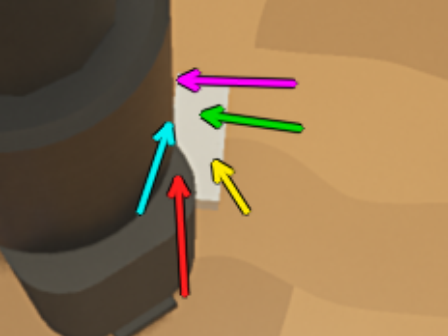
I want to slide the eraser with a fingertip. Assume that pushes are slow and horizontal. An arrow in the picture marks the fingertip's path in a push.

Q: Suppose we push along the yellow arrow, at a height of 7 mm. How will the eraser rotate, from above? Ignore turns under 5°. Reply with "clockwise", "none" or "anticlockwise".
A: clockwise
